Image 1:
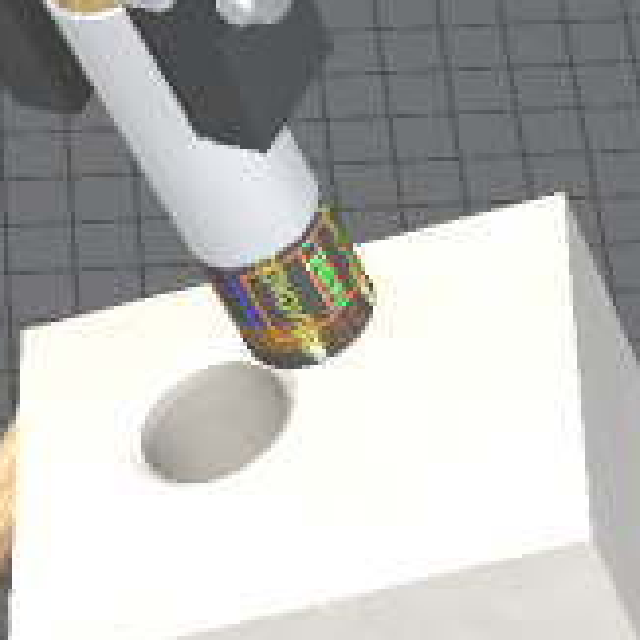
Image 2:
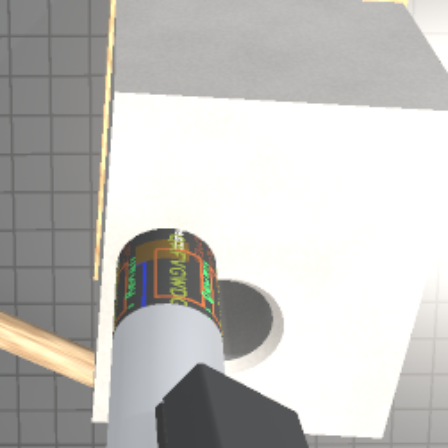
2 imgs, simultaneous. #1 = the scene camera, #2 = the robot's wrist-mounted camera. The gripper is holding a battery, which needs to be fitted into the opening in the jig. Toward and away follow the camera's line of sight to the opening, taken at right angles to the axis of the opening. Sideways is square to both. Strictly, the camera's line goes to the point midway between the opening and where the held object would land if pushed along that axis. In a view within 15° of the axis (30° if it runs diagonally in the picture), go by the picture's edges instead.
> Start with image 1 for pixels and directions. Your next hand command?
Tilt the battery's tail end 2° to the near side, pivoting on its tip. Shift the battery 17.6 mm left and 6.0 mm to the near side. Then slide it straight in.
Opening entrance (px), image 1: (209, 412)
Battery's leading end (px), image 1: (311, 318)
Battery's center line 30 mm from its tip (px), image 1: (222, 162)
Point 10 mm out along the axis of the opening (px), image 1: (181, 363)
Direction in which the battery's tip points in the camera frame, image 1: [0.32, 0.63, 0.71]
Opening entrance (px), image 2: (220, 328)
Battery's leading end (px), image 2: (166, 266)
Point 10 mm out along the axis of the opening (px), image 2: (225, 364)
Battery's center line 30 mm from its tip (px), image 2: (167, 388)
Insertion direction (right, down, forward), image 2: [0.03, -0.51, 0.86]
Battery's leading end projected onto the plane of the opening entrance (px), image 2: (166, 264)
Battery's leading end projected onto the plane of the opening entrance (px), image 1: (313, 320)
